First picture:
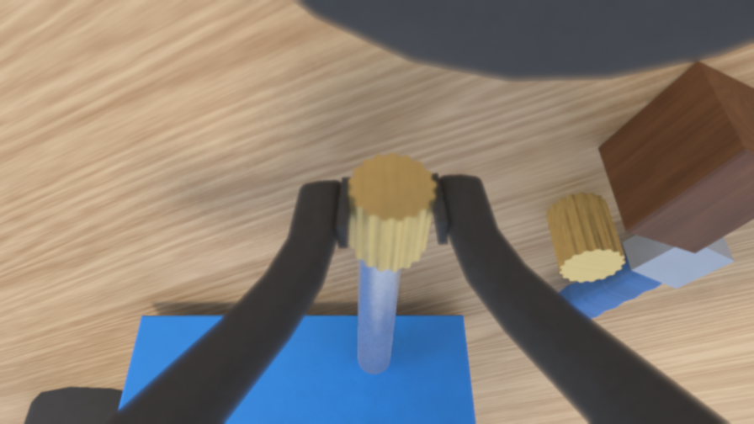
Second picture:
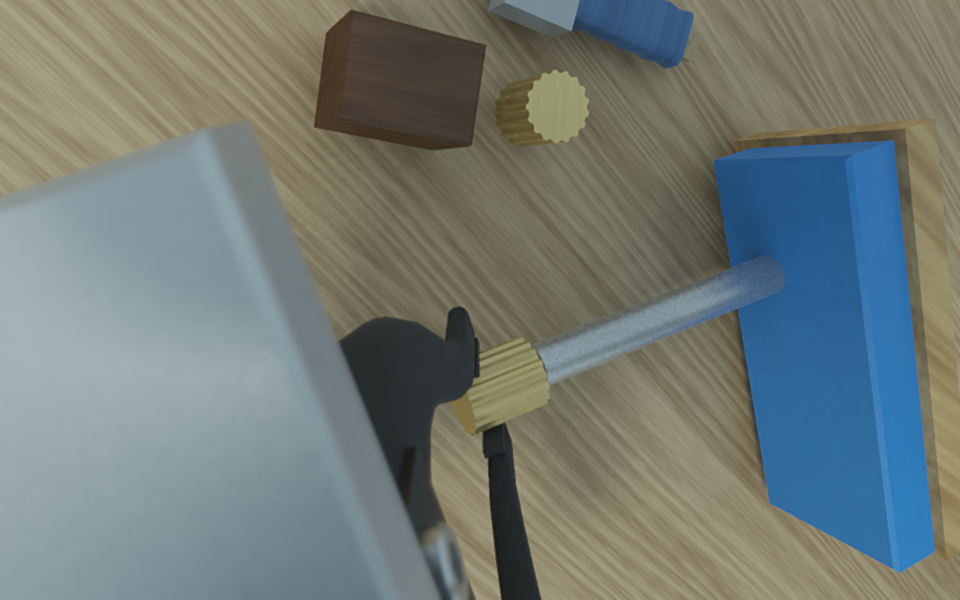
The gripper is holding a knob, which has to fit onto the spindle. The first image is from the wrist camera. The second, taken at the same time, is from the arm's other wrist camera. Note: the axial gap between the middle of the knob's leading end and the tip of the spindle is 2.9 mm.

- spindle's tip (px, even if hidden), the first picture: [381, 231]
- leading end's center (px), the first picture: [388, 238]
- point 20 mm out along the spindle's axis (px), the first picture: [385, 161]
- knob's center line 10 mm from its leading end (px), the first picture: [390, 206]
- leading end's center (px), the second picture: [530, 371]
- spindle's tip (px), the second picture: [536, 366]
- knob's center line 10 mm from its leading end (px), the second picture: [485, 389]
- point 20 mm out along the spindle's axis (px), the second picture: [446, 402]
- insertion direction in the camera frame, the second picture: [0.89, -0.32, 0.33]
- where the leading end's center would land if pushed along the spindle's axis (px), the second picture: [543, 366]
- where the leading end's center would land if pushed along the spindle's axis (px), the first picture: [387, 247]
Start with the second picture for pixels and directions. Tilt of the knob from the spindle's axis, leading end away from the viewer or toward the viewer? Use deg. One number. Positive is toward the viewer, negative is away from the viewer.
-1
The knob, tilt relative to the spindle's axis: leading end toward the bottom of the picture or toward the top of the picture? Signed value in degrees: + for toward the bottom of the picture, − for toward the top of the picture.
0
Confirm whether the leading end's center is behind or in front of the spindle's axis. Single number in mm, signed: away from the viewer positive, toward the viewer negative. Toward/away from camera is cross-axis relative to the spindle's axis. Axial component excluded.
-3.7
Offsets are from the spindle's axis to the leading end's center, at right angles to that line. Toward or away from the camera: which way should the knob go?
Away from the camera
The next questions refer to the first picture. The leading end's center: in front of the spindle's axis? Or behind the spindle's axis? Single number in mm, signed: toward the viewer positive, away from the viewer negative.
3.4
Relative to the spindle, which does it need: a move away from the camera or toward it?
away
